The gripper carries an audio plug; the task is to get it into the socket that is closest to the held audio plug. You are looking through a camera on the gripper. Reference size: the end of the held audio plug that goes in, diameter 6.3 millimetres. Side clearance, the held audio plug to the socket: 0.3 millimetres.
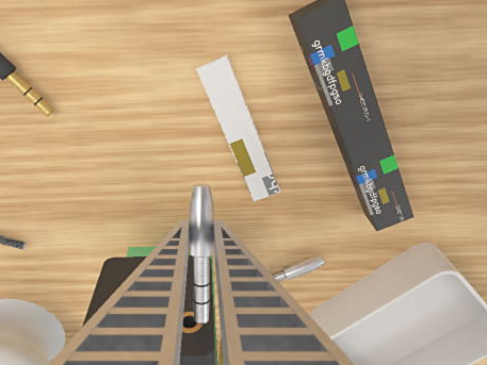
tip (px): x=201, y=321
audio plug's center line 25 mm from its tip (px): x=201, y=264
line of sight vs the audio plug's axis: 58.9 deg
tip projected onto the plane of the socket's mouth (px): x=201, y=328

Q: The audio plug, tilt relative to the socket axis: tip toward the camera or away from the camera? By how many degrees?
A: 16.2 deg toward

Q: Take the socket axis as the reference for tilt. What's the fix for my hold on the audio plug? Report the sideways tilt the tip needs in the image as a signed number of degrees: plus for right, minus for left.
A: 2.5°

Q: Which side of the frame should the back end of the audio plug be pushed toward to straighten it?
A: Left

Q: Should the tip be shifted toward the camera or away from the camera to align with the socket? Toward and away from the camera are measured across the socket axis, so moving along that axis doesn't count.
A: away

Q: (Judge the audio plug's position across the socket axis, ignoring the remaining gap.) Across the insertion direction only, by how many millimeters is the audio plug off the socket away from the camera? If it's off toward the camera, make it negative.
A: -3.8 mm
